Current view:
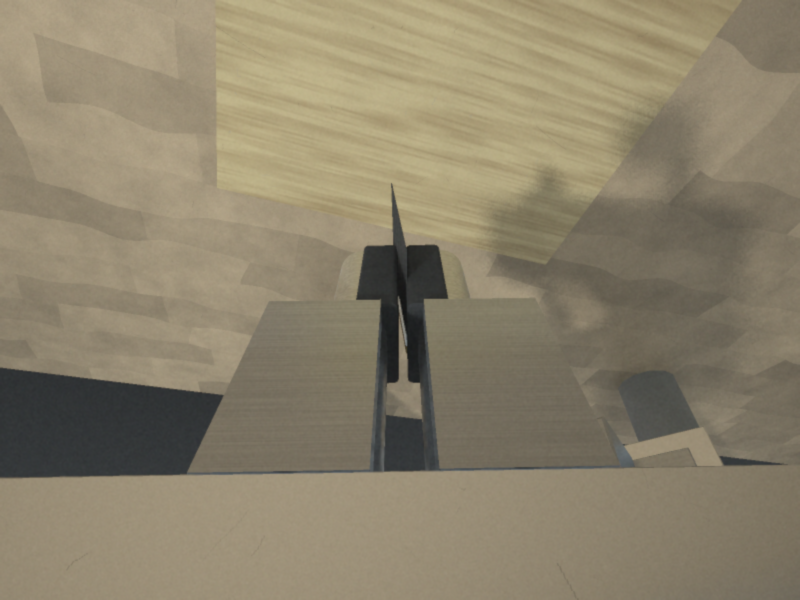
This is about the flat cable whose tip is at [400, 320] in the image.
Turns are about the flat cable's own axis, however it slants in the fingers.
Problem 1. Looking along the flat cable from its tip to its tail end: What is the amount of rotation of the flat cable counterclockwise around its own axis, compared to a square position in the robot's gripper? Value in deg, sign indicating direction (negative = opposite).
-8

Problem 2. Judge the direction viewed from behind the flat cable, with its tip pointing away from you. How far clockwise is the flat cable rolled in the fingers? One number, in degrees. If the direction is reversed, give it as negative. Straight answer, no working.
-8
